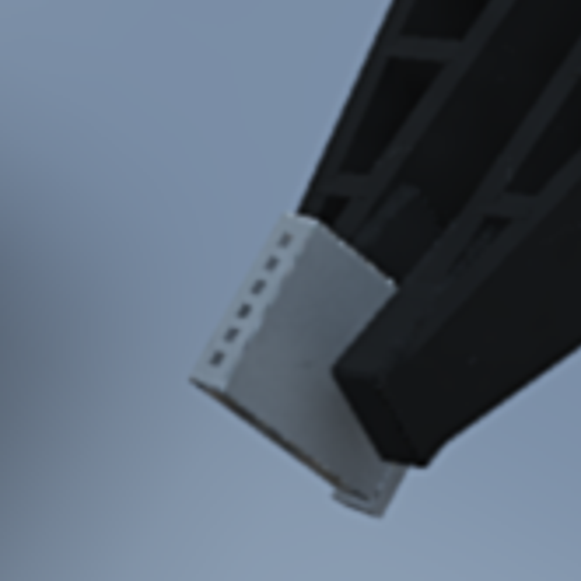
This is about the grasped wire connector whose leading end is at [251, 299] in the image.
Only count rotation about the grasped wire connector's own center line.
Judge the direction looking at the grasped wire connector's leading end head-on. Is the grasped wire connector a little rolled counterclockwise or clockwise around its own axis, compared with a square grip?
Clockwise
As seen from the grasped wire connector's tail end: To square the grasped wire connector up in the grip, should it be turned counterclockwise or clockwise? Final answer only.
Clockwise
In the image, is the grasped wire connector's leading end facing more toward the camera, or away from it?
Toward
